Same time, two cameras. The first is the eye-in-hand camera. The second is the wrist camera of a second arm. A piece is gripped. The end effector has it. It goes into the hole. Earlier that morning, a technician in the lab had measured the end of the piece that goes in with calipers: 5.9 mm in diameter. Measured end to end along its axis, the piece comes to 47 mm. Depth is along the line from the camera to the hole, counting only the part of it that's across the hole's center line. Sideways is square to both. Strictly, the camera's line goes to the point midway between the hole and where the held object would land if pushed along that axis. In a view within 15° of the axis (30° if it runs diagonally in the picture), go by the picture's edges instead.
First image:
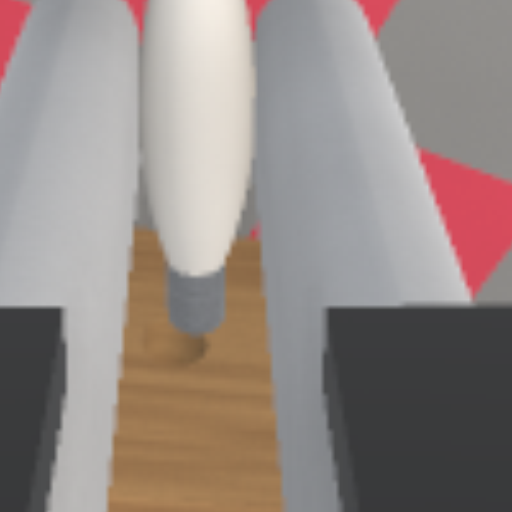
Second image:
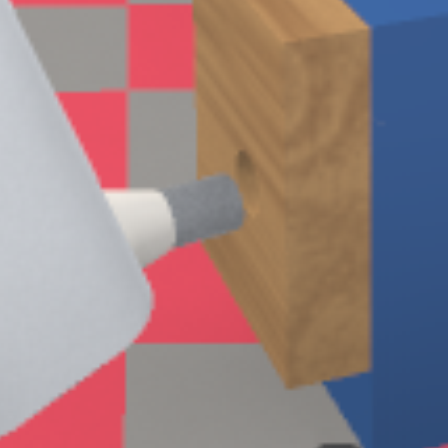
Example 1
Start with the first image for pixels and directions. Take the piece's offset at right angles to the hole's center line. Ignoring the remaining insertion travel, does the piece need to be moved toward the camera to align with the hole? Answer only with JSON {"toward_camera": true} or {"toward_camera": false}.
{"toward_camera": true}
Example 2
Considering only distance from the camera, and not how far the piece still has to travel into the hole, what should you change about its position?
Move it closer to the camera
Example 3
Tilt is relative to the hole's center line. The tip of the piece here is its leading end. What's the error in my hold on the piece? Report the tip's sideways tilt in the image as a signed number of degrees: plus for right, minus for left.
7°
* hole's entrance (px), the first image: [173, 342]
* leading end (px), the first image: [196, 315]
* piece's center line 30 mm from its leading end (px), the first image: [196, 82]
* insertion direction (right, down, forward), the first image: [-0.12, 0.78, 0.61]
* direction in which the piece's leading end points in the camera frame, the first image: [0.00, 0.79, 0.61]
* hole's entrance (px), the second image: [248, 183]
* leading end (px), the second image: [231, 200]
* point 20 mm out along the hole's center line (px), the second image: [69, 218]
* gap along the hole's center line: 0.0011 m
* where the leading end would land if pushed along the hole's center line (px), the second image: [241, 198]
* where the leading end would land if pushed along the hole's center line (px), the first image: [195, 323]
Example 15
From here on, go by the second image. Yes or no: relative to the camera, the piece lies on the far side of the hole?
Yes
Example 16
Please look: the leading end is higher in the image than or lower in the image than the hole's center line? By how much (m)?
lower, 0.0014 m
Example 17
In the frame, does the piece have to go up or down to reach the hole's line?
It has to go up in the frame.
